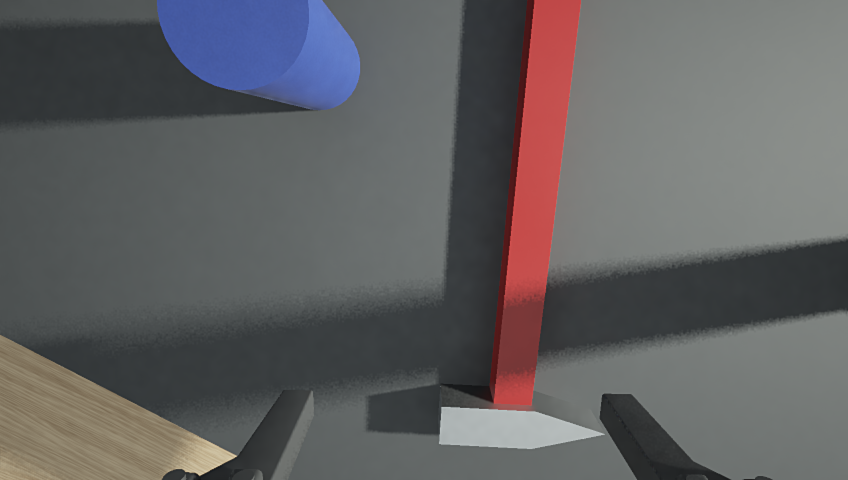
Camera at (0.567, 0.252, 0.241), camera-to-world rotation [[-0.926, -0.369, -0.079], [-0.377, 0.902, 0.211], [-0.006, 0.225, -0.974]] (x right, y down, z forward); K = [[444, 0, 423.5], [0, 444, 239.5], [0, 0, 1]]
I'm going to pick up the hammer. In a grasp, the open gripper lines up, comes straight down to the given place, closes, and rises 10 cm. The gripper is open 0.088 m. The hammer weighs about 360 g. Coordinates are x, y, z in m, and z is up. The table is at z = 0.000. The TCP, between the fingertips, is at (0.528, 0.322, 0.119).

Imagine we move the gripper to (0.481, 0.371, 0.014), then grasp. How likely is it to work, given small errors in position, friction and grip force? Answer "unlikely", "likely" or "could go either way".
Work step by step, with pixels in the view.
Open fingertips: (410, 393) and (564, 395)
Their height above the table: 0.014 m
Way in: clear.
The fingers overlap it by 0.010 m from their tips.
Width at the pads: 0.050 m
Once gripped, the pads press on it head-on.
Weight: about 360 g
Center of mass: (506, 390), 0.010 m horizontally from the middle of where it's gripped
The pads can hold that.
Answer: likely
